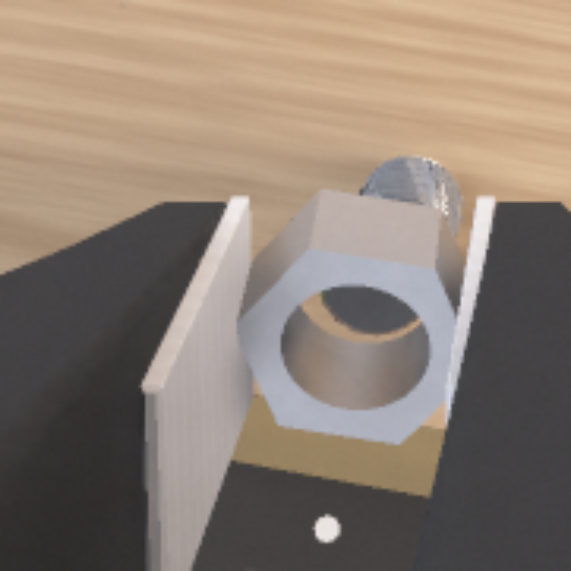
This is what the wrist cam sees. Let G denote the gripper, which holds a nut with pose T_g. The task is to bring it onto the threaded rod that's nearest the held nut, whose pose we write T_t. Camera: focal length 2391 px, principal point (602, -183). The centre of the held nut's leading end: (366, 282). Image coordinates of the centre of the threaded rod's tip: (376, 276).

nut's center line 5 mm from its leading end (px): (358, 330)
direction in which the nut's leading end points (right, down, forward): [0.00, -0.39, 0.92]
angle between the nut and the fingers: 14 degrees
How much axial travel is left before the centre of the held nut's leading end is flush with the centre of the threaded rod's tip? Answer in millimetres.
Can't tell exactly from nearly end-on: roughly 0 to 13 mm. A look from the side would settle it.
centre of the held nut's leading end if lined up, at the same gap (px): (365, 298)
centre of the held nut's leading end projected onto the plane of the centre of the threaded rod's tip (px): (376, 261)
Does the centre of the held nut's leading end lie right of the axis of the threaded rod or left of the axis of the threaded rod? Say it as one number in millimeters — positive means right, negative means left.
0.0
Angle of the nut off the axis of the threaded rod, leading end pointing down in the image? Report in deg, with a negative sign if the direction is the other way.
-22
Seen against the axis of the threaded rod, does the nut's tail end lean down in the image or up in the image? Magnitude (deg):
22 degrees down
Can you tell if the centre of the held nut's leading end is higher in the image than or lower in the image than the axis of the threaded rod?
higher
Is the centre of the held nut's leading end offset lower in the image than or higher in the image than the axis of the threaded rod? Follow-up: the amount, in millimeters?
1.0 mm higher
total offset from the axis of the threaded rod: 1.0 mm
